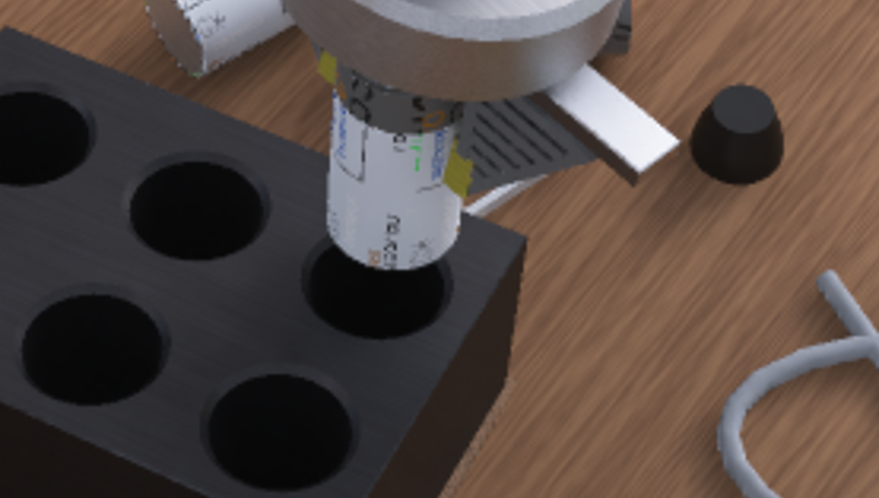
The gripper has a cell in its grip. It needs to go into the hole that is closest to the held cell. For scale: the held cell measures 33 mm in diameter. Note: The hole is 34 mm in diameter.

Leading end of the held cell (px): x=392, y=219
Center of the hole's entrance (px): x=377, y=280
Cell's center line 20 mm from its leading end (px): x=397, y=165
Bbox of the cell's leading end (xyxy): [326, 171, 459, 270]
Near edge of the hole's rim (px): x=372, y=333
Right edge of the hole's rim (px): x=445, y=286
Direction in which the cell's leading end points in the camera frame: [-0.05, 0.70, 0.71]
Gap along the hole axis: 11.1 mm
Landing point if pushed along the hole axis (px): x=390, y=249

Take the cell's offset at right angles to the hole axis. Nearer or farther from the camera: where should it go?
nearer

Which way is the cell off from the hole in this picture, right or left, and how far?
Right, 2.5 mm
